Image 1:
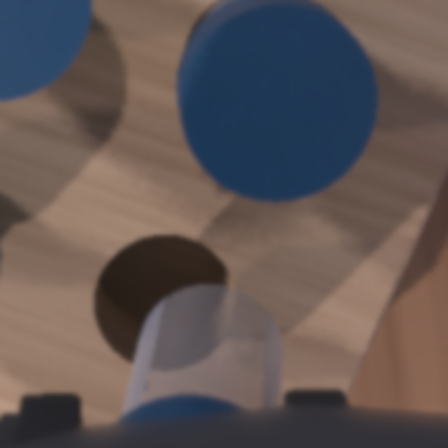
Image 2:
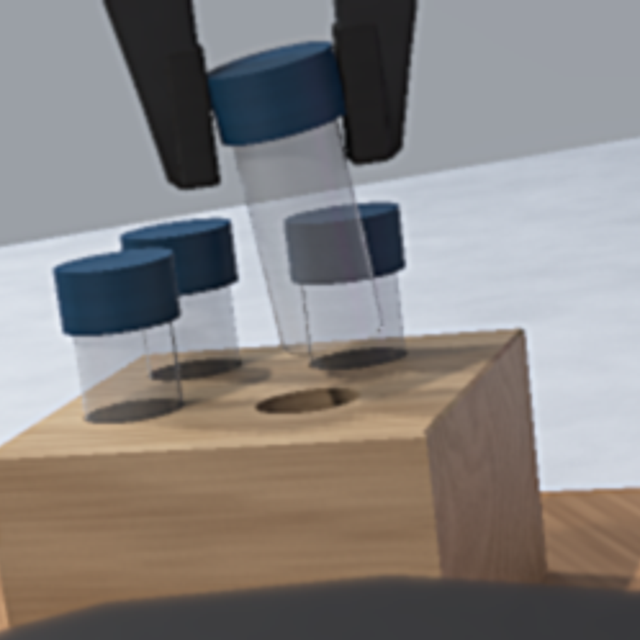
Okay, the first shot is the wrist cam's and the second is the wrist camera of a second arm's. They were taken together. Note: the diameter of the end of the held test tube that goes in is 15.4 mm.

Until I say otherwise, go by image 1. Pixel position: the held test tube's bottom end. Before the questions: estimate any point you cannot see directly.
(211, 348)

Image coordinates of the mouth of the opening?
(164, 303)

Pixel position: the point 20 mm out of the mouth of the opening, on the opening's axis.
(171, 362)

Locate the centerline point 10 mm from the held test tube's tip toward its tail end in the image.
(205, 386)

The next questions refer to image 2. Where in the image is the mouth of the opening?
(307, 400)

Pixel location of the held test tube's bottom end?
(333, 340)

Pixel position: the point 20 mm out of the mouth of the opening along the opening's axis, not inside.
(291, 268)

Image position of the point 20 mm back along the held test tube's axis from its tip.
(302, 209)

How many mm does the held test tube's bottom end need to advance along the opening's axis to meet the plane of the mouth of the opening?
9 mm

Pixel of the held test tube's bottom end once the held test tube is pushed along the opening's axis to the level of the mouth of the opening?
(340, 399)

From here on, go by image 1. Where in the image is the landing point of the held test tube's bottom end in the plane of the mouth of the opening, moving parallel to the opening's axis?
(206, 322)

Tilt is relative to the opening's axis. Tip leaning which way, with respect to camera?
Toward the camera.

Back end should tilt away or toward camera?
toward

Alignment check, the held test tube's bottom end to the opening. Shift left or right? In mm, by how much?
4 mm left

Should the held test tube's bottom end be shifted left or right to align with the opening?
left

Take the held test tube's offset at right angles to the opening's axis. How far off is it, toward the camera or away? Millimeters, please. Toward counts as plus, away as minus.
-3 mm

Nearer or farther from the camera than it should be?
farther

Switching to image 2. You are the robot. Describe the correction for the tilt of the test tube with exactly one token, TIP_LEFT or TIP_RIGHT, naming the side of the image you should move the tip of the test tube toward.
TIP_LEFT

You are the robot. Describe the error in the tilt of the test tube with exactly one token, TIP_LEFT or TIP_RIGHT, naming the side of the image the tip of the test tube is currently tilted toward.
TIP_RIGHT
